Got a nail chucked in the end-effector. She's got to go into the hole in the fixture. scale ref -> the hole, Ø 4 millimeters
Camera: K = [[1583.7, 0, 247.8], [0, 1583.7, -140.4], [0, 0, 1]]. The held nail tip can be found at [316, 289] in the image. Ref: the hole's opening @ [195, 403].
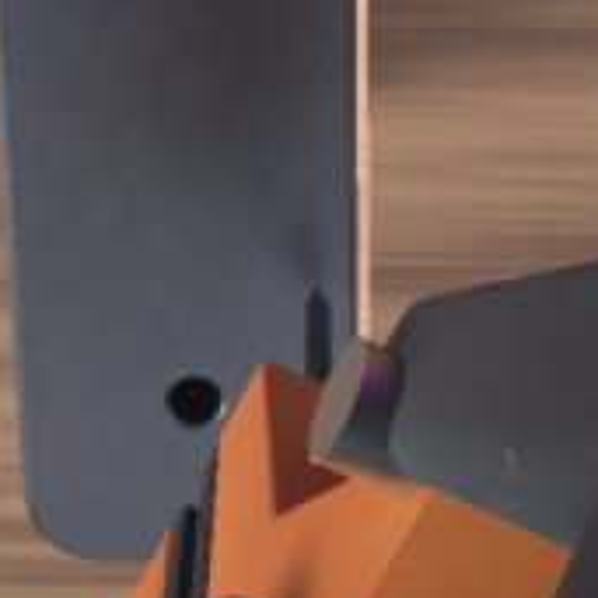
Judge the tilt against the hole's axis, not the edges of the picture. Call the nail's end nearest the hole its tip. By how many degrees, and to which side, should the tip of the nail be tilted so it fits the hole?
3° to the left

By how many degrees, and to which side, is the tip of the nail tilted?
3° to the right

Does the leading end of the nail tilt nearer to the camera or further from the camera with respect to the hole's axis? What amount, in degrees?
2° further

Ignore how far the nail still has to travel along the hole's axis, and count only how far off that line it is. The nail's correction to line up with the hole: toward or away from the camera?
Away

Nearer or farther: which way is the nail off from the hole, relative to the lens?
Nearer

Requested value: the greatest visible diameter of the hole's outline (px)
54

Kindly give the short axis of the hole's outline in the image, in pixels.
47

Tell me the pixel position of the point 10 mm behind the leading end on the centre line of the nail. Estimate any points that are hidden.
[318, 363]

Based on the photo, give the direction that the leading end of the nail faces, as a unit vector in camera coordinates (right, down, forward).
[0.03, -0.23, 0.97]

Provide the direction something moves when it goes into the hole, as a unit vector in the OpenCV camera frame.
[-0.01, -0.26, 0.97]

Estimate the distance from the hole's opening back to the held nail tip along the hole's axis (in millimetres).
0

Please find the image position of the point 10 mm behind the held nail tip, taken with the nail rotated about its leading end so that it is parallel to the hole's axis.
[324, 367]

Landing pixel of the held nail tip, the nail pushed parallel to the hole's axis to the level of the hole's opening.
[316, 288]
